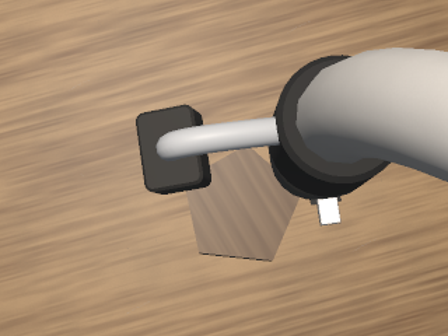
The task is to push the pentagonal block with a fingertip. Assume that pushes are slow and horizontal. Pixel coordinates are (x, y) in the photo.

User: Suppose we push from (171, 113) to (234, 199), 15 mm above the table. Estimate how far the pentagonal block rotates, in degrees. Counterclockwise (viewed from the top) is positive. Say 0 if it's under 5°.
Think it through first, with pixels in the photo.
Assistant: In the photo, it goes mostly down.
The center of mass is at (240, 207).
The push's line passes through the center of mass.
Pushing down, through the center of mass, slides it with almost no turn.
Answer: 0
